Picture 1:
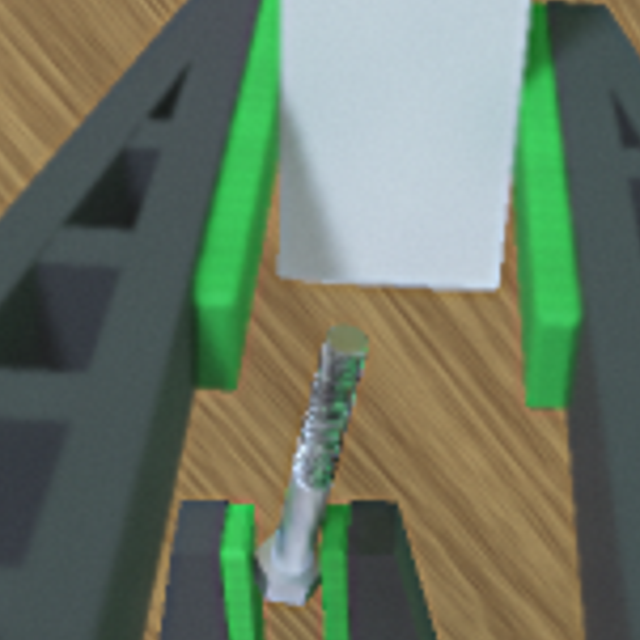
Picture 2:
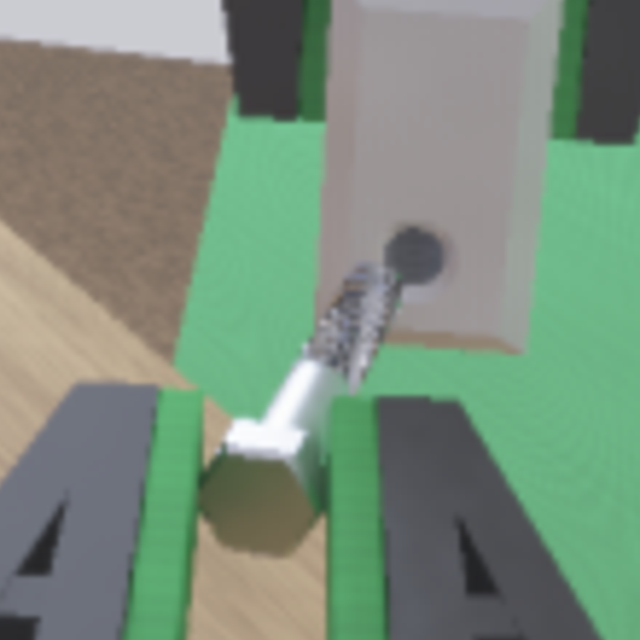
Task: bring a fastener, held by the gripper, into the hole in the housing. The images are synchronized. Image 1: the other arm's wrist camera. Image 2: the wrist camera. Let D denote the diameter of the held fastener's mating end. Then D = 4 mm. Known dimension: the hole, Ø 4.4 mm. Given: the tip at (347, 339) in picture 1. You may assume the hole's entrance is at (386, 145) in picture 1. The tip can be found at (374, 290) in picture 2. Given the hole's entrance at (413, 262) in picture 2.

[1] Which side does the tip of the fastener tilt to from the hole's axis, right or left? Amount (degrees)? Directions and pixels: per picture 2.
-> 9° right
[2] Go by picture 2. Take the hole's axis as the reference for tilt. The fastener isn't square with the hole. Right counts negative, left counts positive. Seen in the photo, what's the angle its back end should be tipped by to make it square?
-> -9°
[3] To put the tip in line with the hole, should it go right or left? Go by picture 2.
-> Right
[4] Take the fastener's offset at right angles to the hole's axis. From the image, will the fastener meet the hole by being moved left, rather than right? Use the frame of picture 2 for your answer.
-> No
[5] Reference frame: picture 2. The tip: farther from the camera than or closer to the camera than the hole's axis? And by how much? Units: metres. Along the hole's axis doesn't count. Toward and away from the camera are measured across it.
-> 0.0044 m closer
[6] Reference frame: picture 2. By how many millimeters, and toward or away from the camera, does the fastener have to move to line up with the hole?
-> 4.4 mm away from the camera.
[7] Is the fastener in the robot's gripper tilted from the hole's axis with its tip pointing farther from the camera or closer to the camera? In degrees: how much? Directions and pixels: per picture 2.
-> 0°
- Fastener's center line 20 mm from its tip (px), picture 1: (306, 500)
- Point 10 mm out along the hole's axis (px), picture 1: (380, 241)
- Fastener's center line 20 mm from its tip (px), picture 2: (303, 418)
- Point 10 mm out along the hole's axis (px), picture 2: (409, 316)
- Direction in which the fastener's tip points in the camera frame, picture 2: [0.21, -0.45, 0.87]
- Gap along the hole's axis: 0.0171 m
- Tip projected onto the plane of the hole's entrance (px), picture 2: (384, 199)
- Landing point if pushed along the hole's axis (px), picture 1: (354, 176)
